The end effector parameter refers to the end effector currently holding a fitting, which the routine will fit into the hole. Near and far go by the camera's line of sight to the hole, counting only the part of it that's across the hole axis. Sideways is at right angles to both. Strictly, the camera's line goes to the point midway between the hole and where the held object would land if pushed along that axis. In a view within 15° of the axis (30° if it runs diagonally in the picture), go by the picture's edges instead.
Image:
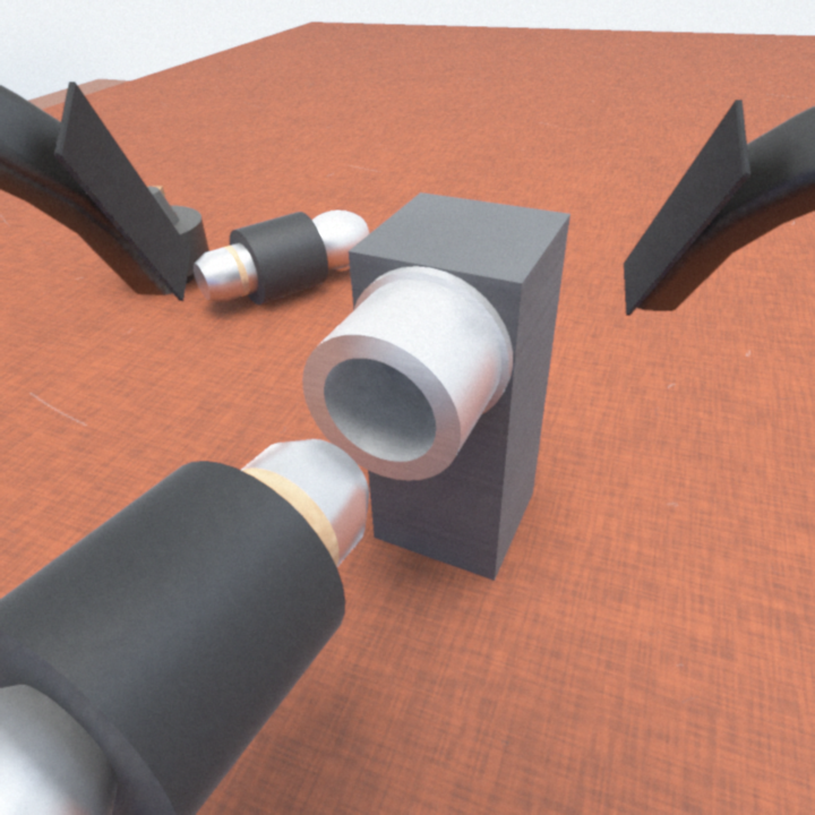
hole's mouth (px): [378, 412]
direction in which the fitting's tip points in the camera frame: [0.48, -0.47, 0.74]

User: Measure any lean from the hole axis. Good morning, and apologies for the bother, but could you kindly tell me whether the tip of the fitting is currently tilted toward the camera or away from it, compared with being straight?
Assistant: Away
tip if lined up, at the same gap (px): [339, 461]
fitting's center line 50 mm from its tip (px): [156, 648]
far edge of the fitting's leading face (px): [311, 500]

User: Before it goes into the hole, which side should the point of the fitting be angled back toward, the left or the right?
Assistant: It should be angled back toward the left.

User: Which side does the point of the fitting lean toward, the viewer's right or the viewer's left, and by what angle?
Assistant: The viewer's right, 6°
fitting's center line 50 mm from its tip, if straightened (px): [176, 672]
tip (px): [329, 479]

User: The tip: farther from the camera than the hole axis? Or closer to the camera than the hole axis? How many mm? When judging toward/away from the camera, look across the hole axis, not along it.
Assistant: farther, 7 mm

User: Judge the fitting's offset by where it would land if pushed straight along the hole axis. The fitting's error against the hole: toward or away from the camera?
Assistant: Away
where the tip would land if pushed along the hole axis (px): [368, 430]
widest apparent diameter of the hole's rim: 126 px
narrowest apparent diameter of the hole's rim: 85 px
